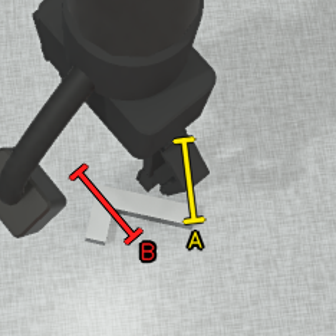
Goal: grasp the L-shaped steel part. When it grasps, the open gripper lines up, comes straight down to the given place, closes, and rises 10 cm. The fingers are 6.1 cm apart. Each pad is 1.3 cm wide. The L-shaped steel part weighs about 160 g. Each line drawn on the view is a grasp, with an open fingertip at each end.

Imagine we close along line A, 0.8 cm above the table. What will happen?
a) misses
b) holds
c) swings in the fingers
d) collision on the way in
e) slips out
d
